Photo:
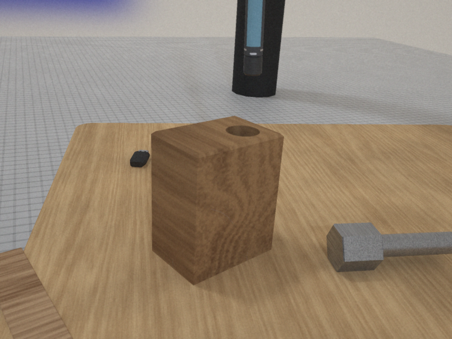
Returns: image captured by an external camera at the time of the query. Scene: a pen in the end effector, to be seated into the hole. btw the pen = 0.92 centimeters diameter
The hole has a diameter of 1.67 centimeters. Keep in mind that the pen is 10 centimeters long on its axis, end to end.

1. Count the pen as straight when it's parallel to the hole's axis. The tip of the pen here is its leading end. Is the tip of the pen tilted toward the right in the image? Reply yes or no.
yes
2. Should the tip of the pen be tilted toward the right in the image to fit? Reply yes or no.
no
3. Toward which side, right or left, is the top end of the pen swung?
left
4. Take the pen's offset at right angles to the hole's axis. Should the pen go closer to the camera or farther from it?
Closer
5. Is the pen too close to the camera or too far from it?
Too far
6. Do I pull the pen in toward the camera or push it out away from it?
Pull it in toward the camera, 18.4 mm.
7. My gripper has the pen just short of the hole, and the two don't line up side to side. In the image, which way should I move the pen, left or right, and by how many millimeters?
Left, 2.6 mm
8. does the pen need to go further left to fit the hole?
yes
